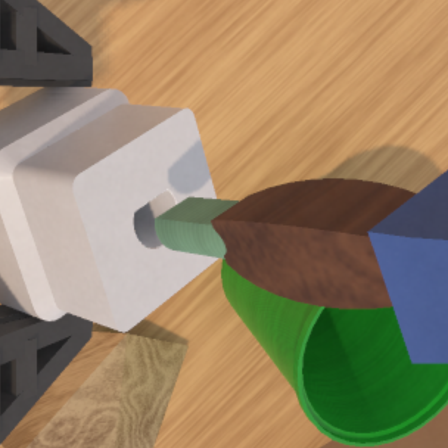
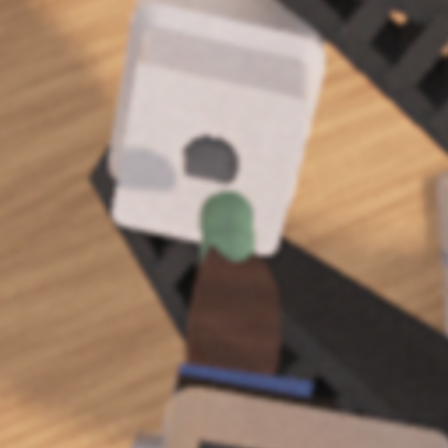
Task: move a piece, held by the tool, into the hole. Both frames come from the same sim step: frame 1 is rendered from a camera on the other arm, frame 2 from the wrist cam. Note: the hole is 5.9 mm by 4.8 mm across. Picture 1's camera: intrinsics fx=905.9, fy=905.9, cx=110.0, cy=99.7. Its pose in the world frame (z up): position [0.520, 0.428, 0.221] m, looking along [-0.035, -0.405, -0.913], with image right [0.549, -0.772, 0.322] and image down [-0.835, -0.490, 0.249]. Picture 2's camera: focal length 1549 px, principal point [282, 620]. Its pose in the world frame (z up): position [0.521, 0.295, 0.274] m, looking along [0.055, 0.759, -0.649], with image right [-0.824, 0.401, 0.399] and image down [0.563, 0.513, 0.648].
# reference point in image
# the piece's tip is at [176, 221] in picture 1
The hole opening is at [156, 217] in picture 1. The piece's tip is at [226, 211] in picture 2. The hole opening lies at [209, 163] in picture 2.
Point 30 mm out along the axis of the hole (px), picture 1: [446, 277]
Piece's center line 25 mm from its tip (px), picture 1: [402, 249]
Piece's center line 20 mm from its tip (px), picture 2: [232, 350]
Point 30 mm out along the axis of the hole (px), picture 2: [191, 326]
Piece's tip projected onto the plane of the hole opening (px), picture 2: [229, 185]
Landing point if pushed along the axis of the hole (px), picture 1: [135, 213]

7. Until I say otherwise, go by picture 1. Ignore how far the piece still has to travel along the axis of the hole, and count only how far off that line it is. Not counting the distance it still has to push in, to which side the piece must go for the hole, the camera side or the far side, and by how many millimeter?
To the far side, 3 mm.

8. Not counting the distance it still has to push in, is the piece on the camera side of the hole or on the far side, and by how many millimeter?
On the camera side, 3 mm.

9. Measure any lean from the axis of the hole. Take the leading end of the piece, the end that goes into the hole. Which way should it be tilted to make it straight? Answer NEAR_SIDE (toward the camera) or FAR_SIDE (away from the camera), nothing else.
NEAR_SIDE

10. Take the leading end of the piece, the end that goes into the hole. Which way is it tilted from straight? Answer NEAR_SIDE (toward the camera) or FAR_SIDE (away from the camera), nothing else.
FAR_SIDE

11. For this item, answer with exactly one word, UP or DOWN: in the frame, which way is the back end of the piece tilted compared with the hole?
UP

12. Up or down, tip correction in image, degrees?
Up 2.9°
